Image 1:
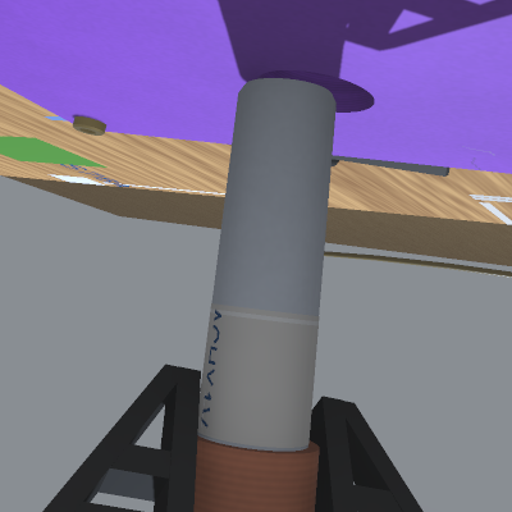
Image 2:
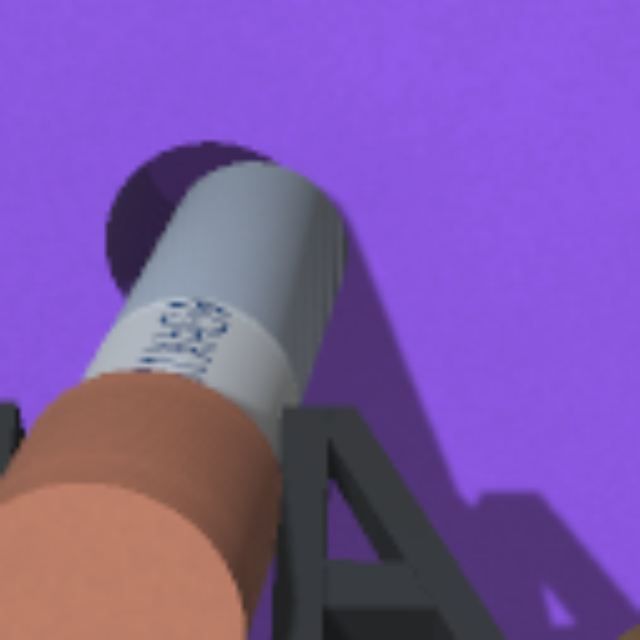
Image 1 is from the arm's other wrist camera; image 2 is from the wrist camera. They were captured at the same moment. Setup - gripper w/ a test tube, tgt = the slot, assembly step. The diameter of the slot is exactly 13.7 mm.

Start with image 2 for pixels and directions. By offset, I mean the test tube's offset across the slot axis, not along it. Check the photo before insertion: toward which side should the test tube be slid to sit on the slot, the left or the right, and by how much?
The left, 2.9 mm

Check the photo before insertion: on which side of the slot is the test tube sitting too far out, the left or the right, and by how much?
The right, 2.9 mm

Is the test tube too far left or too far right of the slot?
right

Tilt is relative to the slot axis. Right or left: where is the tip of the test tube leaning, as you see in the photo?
right

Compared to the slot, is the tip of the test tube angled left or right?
Right.

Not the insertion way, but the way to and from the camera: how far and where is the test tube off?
1.0 mm too close to the camera

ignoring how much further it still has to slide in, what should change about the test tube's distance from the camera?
make it farther
